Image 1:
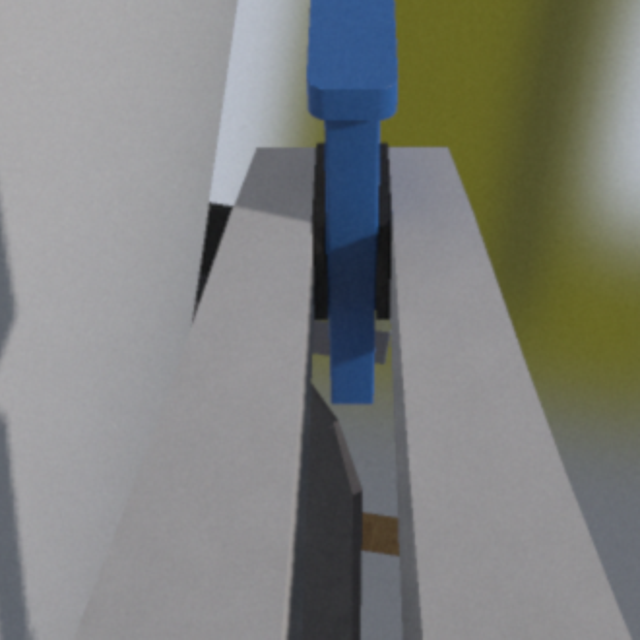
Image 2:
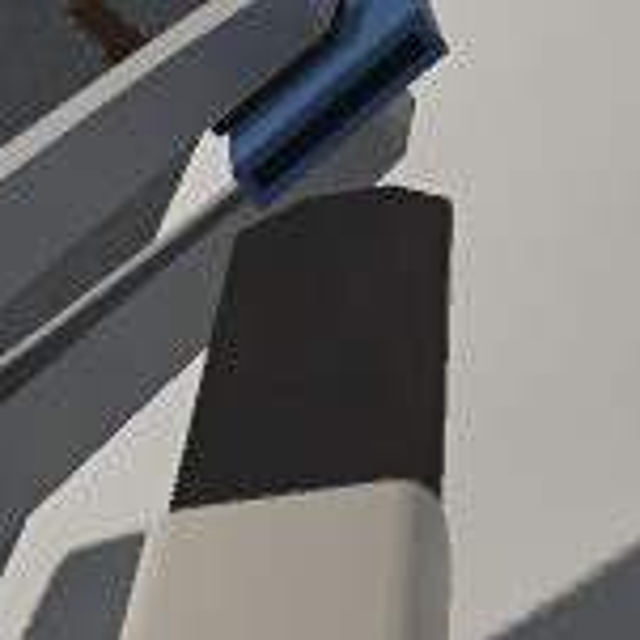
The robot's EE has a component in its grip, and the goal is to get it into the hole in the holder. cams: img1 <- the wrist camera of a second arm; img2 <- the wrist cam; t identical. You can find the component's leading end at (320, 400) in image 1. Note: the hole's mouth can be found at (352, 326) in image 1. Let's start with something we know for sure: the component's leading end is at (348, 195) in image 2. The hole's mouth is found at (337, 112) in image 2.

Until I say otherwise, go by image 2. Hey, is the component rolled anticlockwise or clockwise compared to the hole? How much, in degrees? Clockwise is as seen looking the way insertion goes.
Clockwise, 29°
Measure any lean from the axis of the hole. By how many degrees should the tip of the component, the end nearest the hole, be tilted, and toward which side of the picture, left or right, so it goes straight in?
5° to the left
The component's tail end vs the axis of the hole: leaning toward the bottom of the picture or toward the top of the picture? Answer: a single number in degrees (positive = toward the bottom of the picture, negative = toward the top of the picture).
+5
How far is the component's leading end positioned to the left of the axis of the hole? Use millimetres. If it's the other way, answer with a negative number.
-0.6
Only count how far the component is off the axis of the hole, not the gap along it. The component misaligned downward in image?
Yes
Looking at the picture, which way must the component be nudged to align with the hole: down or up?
Up
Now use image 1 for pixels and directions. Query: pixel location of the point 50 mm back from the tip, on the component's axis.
(325, 613)
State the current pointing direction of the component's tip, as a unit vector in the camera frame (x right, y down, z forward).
[0.00, -0.81, -0.59]
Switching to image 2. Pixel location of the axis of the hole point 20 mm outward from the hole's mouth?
(347, 161)
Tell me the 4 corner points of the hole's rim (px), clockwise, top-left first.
(247, 174), (415, 28), (430, 49), (263, 192)
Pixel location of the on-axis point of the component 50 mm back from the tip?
(318, 407)
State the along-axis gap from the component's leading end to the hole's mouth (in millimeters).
12.0 mm
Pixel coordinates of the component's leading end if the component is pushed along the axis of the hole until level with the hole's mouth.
(342, 164)
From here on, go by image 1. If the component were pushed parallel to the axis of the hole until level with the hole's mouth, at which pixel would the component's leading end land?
(319, 343)
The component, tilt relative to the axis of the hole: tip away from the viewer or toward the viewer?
Away
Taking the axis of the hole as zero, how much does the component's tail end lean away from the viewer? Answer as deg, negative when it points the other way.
-7
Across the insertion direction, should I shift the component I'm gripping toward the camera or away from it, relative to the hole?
I should shift it away from the camera.
